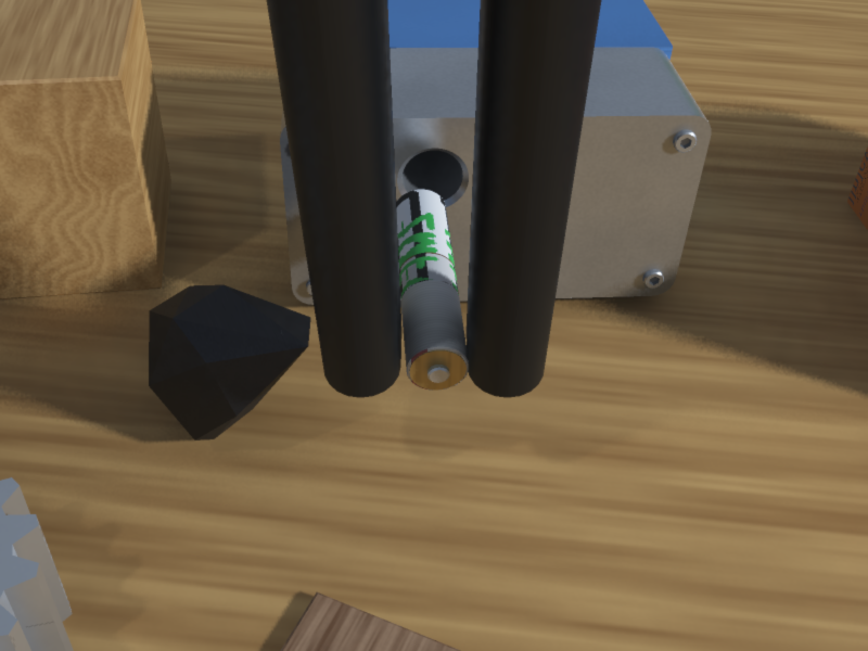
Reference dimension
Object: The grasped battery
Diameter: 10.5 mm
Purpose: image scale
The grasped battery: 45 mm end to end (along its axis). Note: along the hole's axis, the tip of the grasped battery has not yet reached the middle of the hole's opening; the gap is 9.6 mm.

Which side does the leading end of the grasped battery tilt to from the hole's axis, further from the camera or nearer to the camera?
Nearer
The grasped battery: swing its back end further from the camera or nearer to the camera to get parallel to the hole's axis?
Nearer
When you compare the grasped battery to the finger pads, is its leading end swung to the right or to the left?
Left
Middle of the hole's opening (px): (433, 179)
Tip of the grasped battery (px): (419, 209)
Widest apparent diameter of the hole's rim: 61 px
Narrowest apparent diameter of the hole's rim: 52 px
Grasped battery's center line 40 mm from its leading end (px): (436, 353)
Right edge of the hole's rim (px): (463, 175)
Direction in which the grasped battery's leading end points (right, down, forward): [-0.08, -0.69, 0.72]
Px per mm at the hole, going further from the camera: 4.2
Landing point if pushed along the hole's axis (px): (416, 184)
